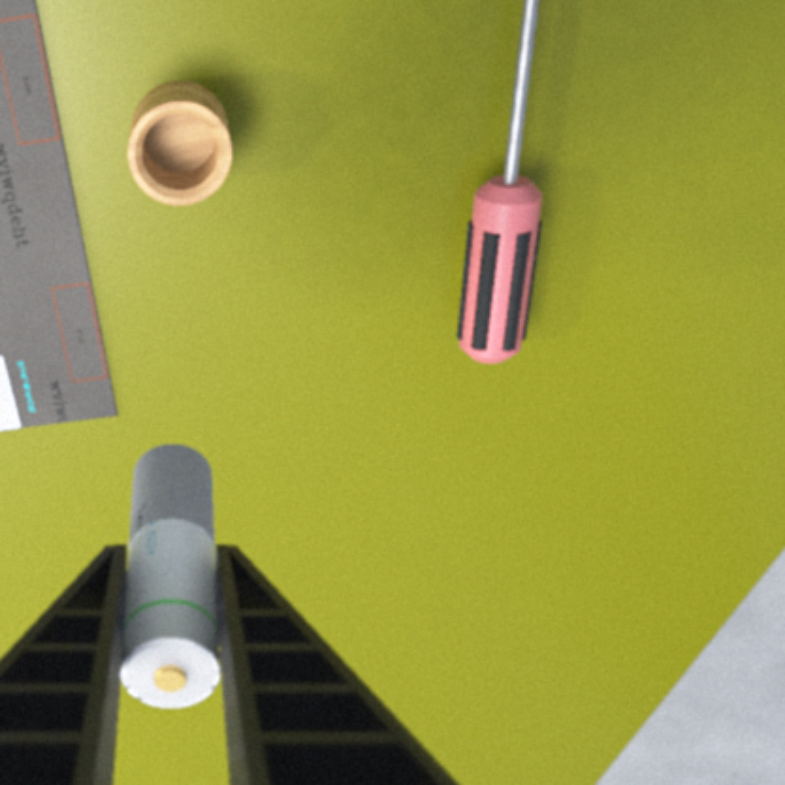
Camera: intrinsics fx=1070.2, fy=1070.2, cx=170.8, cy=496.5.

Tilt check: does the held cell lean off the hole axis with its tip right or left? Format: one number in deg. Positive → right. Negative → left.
+1
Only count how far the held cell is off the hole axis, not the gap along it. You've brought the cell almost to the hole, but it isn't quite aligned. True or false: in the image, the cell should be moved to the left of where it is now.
False
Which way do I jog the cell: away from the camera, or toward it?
toward
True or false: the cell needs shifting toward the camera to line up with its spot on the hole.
True
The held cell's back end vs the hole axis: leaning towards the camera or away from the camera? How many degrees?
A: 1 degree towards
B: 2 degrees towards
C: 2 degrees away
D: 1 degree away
C
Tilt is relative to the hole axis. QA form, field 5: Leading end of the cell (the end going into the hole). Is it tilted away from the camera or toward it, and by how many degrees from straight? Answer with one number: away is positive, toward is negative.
-2°
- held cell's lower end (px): (172, 475)
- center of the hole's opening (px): (179, 154)
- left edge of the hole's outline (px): (141, 155)
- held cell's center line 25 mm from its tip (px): (171, 563)
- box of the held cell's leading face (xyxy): [134, 442, 211, 506]
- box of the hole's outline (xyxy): [141, 115, 218, 192]
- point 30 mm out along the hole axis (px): (180, 199)
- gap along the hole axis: 78.4 mm
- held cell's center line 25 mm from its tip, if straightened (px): (173, 559)
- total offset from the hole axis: 34.6 mm
